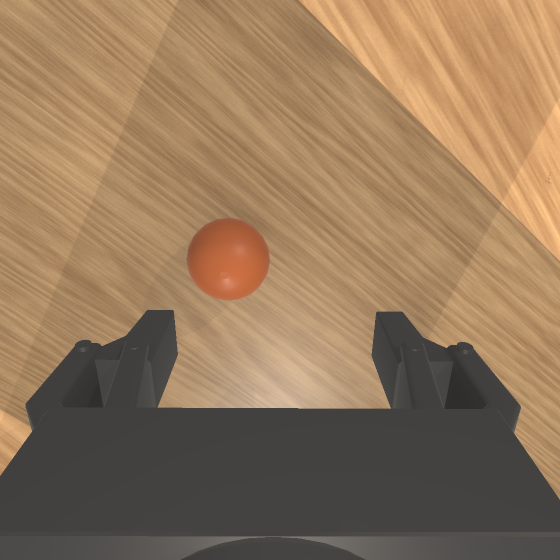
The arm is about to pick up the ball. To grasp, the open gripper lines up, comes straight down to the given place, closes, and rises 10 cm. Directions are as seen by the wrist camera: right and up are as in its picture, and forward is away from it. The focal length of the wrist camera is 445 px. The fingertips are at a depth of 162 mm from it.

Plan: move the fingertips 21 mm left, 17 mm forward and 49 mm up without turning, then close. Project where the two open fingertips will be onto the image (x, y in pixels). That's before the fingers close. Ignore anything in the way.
(133, 207) and (312, 209)

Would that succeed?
No.
